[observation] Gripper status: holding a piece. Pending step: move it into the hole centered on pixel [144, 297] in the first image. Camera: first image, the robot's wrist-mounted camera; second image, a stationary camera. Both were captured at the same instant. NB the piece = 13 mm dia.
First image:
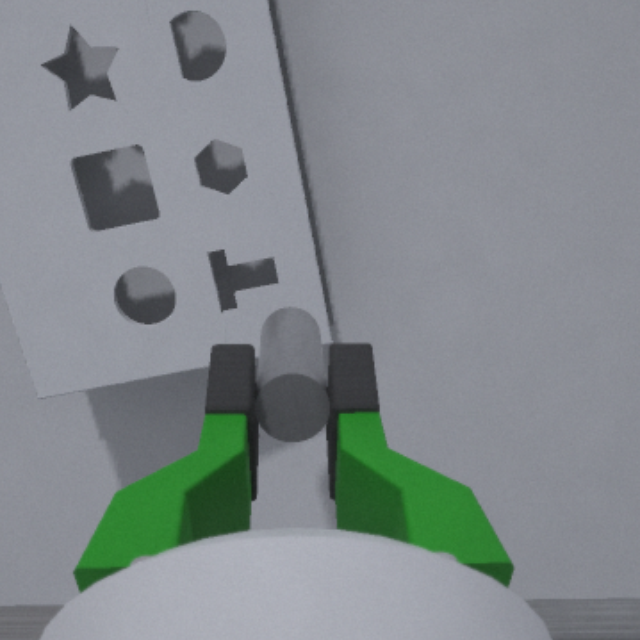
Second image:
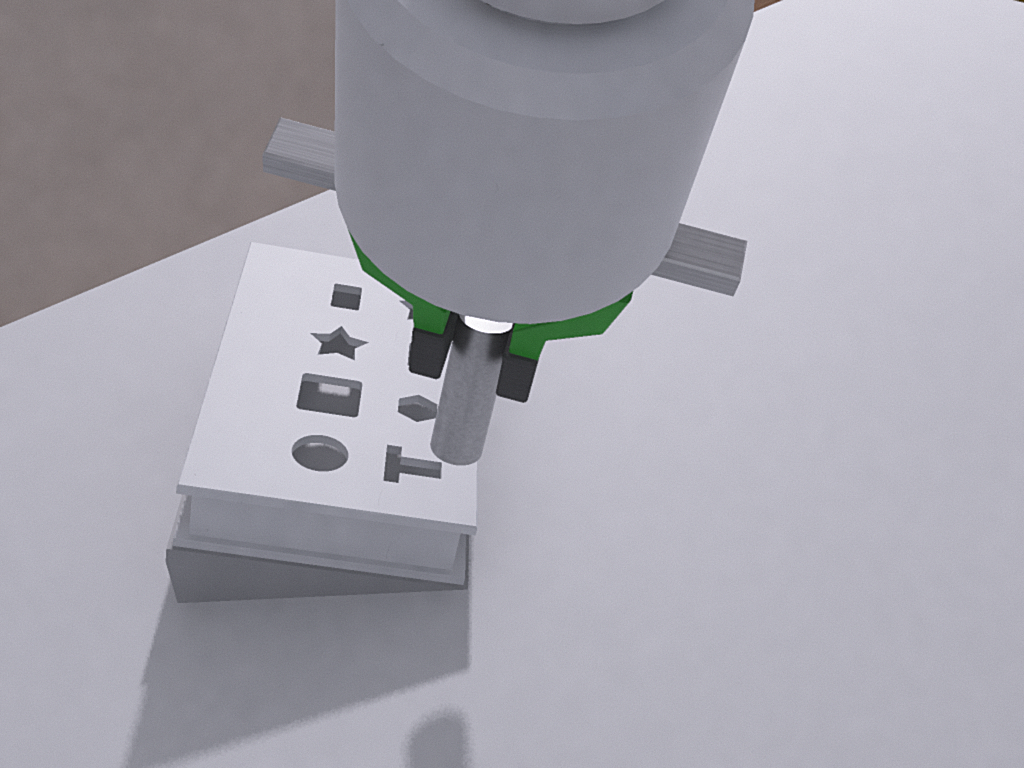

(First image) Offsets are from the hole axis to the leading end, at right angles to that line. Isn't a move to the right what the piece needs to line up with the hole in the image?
No
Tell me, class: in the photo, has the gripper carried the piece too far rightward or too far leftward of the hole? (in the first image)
It has carried it too far rightward.
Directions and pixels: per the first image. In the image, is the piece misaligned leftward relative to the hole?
No
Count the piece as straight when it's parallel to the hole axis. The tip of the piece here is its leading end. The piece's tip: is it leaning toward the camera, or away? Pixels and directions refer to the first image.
toward
